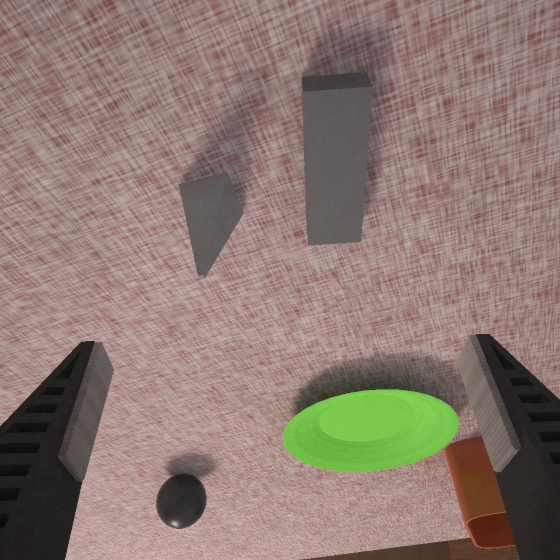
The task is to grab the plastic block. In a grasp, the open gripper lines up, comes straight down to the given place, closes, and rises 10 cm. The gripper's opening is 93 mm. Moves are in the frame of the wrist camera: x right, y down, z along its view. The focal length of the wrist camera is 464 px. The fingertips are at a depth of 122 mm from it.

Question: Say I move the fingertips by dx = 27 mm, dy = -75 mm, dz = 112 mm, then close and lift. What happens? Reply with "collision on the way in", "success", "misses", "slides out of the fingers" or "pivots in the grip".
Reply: misses

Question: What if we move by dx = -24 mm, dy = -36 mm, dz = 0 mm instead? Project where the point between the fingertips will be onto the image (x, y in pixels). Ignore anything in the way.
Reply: (196, 216)

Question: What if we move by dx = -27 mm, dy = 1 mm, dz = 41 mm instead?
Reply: (208, 336)
